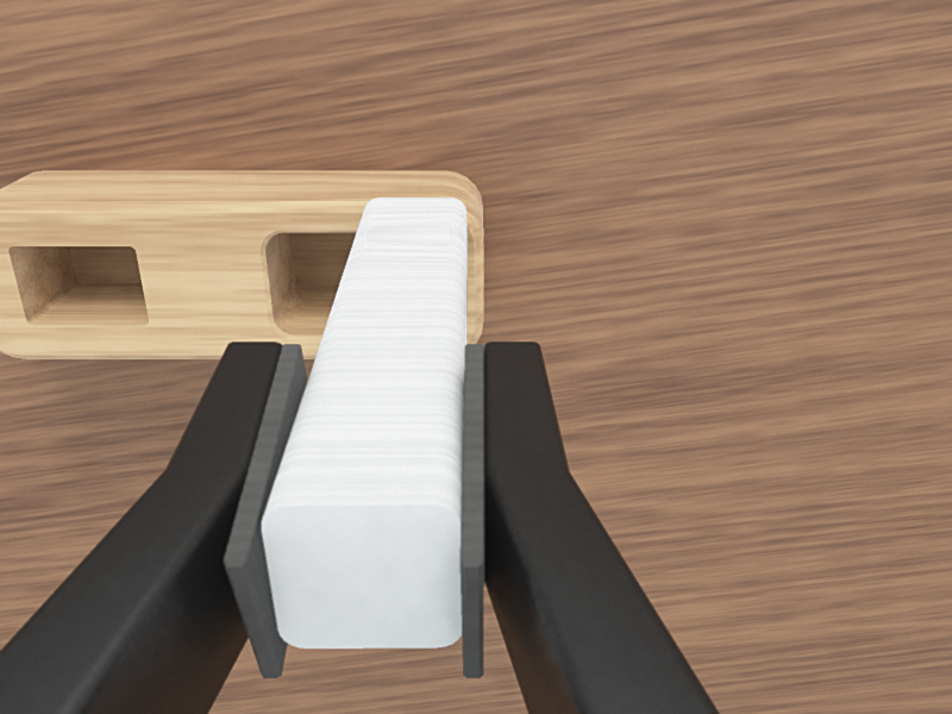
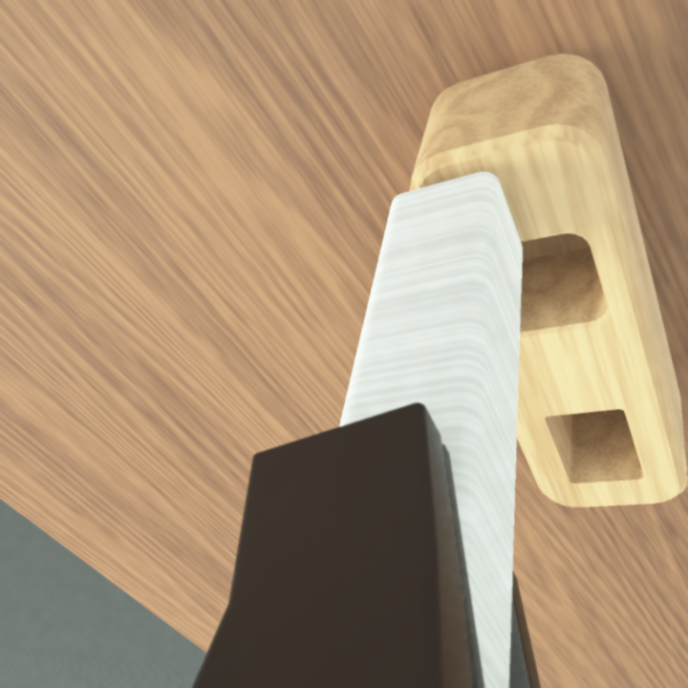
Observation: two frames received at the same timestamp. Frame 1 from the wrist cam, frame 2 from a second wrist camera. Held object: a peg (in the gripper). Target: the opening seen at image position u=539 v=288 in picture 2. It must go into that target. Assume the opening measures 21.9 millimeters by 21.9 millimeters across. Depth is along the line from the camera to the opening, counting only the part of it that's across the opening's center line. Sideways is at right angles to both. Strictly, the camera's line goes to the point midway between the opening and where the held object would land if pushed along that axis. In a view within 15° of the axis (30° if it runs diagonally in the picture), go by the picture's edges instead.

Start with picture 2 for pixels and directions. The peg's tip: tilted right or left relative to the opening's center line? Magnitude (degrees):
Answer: left, 3°
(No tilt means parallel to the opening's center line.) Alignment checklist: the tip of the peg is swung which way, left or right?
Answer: left
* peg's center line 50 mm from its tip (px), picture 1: (396, 379)
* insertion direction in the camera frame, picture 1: [0.00, -0.44, 0.90]
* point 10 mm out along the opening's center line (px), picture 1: (314, 305)
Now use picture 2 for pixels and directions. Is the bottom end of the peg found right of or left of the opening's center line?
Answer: left
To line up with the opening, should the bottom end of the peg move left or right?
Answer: right
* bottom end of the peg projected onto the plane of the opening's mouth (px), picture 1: (417, 242)
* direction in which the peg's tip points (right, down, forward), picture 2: [0.17, -0.69, 0.70]
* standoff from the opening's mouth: 2.6 mm
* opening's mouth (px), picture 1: (323, 286)
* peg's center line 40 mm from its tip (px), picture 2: (436, 393)
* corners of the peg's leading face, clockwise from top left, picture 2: (387, 197), (494, 168), (526, 257), (425, 280)
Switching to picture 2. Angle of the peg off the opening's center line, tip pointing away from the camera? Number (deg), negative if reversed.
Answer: 2
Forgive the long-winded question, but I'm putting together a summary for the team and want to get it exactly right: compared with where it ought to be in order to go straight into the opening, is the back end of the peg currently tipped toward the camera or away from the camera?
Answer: Toward
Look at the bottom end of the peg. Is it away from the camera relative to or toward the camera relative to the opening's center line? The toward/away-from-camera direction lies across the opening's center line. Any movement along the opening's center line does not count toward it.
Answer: toward
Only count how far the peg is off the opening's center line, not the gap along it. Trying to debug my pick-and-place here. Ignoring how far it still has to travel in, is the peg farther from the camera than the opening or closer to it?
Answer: Closer
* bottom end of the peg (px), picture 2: (457, 227)
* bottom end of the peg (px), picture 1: (416, 246)
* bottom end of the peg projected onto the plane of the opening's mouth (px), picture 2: (459, 218)
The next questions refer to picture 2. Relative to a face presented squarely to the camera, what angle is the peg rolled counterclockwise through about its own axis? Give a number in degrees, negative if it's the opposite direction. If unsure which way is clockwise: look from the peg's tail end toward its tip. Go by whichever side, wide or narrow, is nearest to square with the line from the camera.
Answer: 24
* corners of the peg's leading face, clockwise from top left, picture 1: (363, 198), (466, 197), (467, 291), (370, 292)
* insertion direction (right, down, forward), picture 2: [0.22, -0.71, 0.67]
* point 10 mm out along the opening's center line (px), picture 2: (535, 325)
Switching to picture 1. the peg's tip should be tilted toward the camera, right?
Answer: no
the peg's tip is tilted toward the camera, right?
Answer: yes
